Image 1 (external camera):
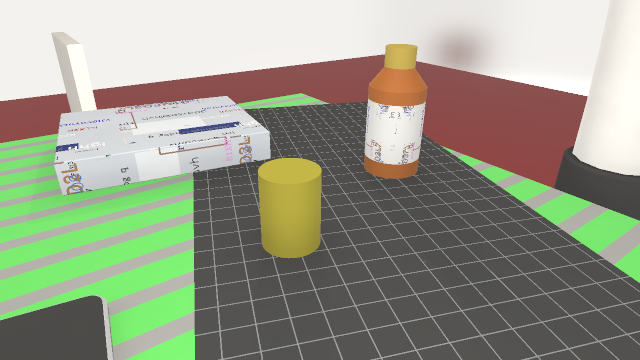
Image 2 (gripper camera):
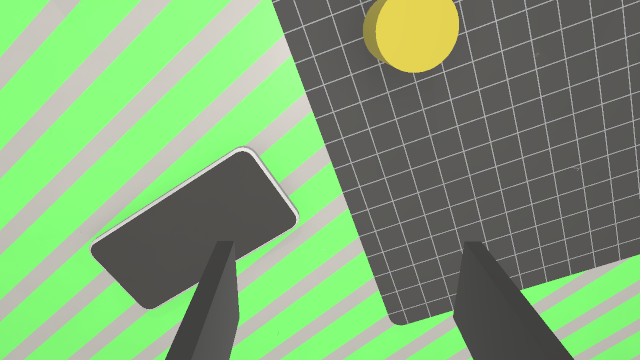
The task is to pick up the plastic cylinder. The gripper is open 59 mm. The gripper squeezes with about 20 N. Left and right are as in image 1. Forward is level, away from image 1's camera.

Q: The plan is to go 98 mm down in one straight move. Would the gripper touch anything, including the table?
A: No.
